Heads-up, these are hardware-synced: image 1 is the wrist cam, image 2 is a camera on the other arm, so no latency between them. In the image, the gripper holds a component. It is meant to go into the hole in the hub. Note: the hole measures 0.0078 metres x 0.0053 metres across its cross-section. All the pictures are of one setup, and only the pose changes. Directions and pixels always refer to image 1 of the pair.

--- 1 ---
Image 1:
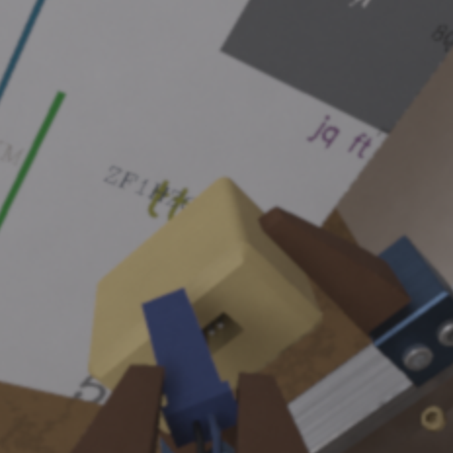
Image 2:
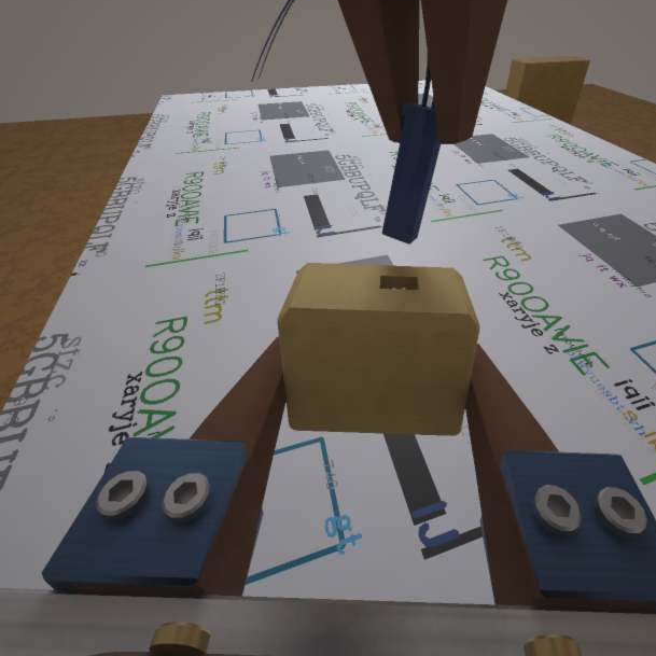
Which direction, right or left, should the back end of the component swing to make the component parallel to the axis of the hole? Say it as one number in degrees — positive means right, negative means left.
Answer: -8
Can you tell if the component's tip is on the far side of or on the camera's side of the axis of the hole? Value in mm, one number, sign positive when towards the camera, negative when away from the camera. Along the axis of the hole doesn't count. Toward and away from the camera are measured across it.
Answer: 9.9
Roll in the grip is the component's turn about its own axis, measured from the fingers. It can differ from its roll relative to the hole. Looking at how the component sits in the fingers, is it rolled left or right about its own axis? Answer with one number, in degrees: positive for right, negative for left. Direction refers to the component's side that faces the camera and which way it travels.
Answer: -22
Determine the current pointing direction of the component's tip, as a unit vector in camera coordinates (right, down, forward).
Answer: [-0.21, -0.36, 0.91]

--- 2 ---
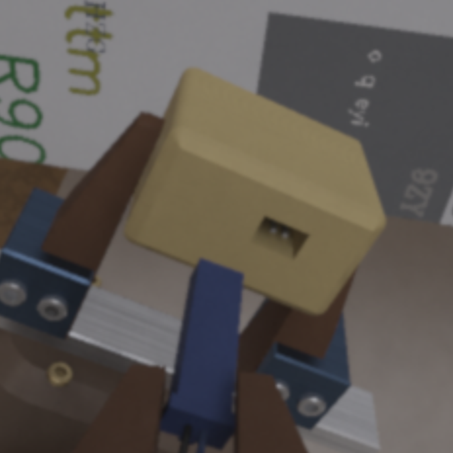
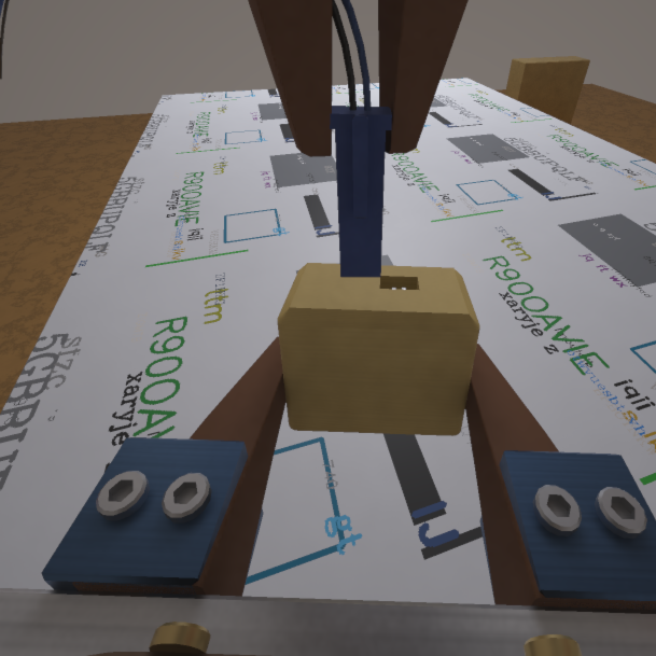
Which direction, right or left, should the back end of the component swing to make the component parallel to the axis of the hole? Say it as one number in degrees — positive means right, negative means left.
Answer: 3
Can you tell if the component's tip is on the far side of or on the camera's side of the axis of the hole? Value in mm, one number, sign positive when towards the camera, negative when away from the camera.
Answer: -2.6
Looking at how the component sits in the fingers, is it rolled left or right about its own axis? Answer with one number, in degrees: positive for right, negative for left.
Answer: 18
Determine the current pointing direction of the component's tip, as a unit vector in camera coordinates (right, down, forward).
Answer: [0.10, -0.60, 0.79]
